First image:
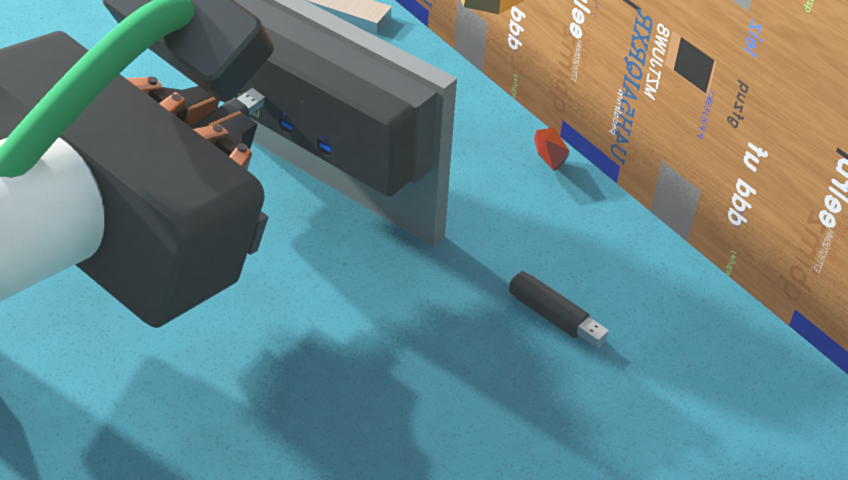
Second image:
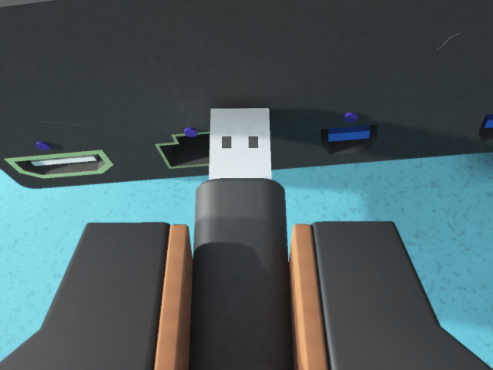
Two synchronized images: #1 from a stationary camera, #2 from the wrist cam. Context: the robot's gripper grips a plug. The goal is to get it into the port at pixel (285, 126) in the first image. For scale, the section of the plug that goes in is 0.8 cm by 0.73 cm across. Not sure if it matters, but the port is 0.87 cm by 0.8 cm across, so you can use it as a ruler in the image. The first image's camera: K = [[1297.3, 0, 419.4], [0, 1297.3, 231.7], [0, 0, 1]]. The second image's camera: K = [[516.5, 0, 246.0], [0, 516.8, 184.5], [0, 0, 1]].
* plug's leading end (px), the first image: (258, 97)
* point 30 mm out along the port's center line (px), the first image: (241, 158)
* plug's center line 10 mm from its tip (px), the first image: (243, 107)
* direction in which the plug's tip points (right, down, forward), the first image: [0.62, -0.54, 0.58]
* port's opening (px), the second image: (349, 140)
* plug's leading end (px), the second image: (239, 121)
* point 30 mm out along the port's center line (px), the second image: (372, 335)
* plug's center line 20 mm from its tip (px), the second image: (240, 254)
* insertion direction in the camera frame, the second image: [-0.01, -0.89, 0.45]
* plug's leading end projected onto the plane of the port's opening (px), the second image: (239, 114)
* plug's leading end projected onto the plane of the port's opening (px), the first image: (260, 96)

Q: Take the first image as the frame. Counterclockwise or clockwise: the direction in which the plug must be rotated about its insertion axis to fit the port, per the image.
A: counterclockwise

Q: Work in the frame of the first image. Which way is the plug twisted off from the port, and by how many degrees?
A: Clockwise, 9°

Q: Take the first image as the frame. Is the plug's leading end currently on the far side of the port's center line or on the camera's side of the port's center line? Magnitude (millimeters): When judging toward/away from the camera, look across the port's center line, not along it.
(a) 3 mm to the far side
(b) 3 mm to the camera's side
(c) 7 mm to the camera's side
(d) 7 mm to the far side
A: a

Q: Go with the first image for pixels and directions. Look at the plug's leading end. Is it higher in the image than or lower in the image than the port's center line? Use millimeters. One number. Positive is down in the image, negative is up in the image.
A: -18

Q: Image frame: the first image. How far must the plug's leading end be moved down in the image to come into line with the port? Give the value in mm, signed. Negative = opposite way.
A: 18

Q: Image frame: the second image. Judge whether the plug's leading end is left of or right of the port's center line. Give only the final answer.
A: left

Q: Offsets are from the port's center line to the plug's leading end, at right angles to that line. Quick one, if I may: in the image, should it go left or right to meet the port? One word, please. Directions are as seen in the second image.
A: right
